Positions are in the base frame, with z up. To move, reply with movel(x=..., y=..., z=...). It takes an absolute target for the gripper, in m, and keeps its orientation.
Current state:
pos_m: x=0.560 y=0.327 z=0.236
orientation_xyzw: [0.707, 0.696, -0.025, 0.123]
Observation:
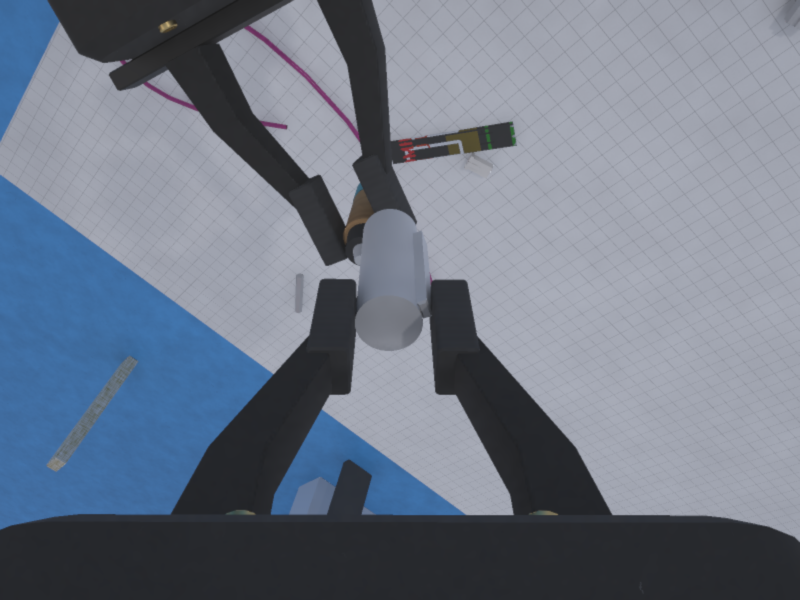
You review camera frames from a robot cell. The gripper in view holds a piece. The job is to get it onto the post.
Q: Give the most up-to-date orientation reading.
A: [0.707, 0.696, -0.025, 0.123]
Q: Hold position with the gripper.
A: movel(x=0.560, y=0.327, z=0.236)
